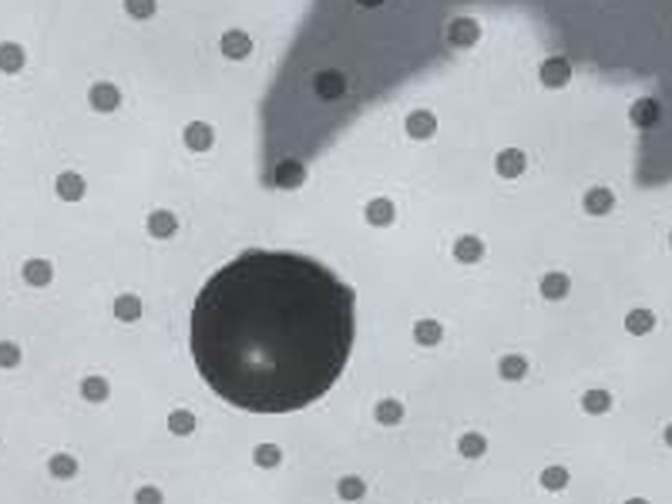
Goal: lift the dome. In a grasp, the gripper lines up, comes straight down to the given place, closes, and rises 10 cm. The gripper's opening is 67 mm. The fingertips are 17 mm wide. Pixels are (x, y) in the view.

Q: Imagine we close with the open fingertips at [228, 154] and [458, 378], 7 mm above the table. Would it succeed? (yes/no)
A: no
